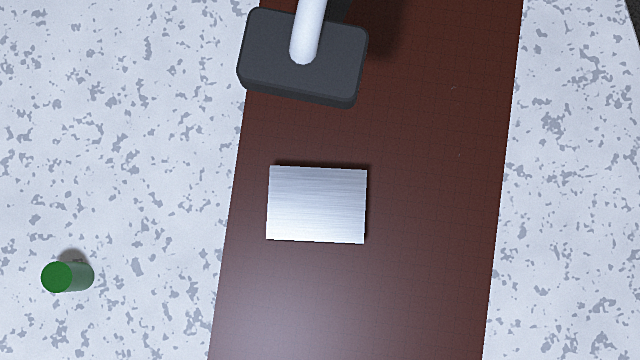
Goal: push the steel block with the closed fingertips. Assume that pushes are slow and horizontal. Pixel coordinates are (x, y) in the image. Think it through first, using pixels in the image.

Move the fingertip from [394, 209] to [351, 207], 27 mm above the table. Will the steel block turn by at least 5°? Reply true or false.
Center of mass: [316, 206]
The line of the push goes through the center of mass.
That leaves almost no lever to turn it.
Answer: false
